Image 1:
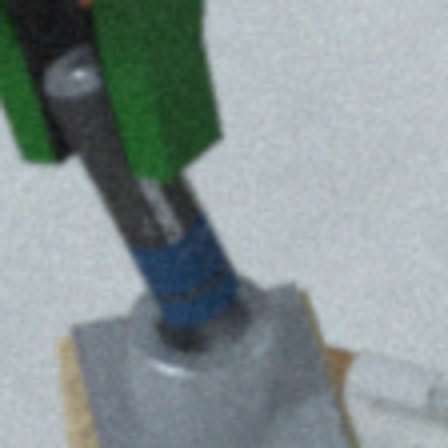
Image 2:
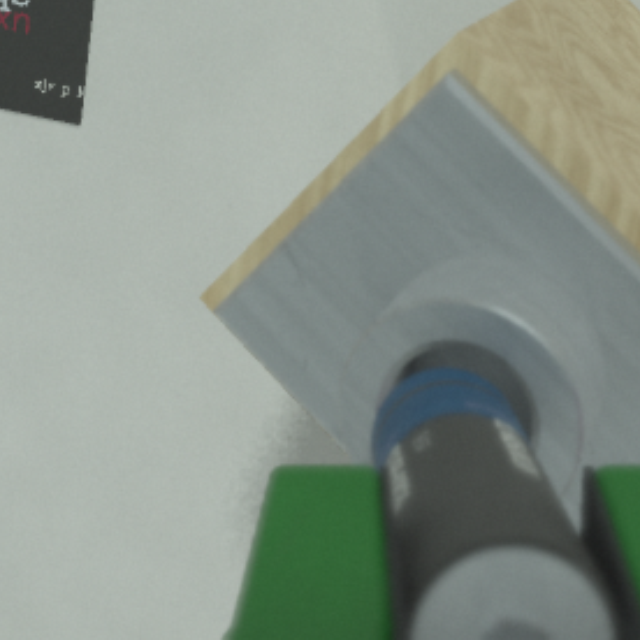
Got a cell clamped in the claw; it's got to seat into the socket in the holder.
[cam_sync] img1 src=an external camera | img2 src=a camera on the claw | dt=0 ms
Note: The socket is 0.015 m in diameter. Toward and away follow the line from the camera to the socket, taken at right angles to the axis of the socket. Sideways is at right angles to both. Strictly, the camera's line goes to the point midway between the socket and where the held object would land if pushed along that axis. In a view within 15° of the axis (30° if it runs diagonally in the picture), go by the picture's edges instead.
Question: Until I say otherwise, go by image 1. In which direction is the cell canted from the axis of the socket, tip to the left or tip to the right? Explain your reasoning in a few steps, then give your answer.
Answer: Tip at x=200, y=296
50 mm back along its center line: x=83, y=69
If it were straight, that would be at x=184, y=67
The difference has a component of 101.9 px to the left
At about 6.44 px/mm, that's 101.9 / 6.44 = 15.8 mm
Its rear end leans asin(15.8 / 50) = 18° that way, so its tip points to the right
=> Right
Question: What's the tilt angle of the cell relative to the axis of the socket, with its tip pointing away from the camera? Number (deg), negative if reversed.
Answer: -5
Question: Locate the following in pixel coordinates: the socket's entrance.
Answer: x=202, y=319
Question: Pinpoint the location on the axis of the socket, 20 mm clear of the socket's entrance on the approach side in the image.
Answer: x=195, y=231
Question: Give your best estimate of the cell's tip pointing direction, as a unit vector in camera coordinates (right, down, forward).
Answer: [0.31, 0.78, 0.55]
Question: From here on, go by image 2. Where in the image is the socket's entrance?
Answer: x=456, y=420
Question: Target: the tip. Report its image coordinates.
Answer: x=444, y=440
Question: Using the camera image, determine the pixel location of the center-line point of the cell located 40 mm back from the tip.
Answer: x=493, y=591
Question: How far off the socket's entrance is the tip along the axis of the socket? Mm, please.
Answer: 5.2 mm
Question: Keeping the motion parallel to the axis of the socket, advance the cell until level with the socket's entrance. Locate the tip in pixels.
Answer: x=456, y=421
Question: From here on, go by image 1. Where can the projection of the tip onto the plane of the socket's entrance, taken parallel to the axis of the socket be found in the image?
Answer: x=202, y=318
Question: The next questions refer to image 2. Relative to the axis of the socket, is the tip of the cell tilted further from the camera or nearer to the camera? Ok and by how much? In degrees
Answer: Further, 15°
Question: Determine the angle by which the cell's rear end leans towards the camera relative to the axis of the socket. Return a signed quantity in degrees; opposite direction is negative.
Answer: 15
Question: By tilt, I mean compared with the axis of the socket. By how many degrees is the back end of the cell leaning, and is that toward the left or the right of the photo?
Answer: 12°, toward the right.
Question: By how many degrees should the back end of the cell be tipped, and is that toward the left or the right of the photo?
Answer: 12°, toward the left.
